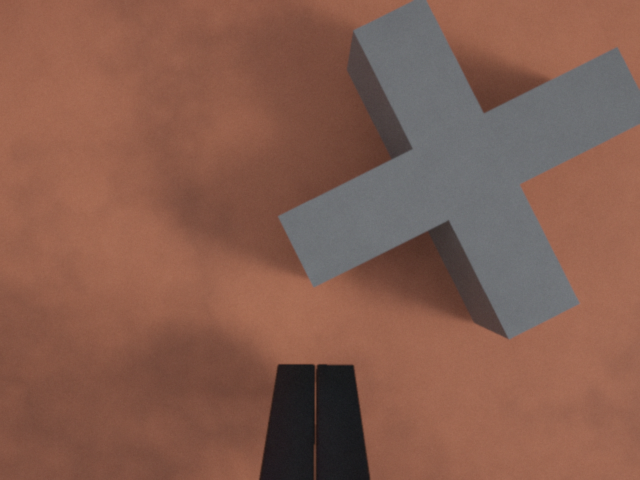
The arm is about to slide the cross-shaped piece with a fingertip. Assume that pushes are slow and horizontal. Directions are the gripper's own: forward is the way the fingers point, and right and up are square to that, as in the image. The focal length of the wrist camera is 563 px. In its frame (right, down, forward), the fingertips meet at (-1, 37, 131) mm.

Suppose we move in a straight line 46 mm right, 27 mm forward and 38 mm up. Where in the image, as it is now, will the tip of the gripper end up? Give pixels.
(514, 202)

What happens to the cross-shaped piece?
It slides, and turns counterclockwise by about 30° (seen from above).

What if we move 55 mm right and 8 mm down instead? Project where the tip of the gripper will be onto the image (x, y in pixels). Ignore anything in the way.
(545, 421)
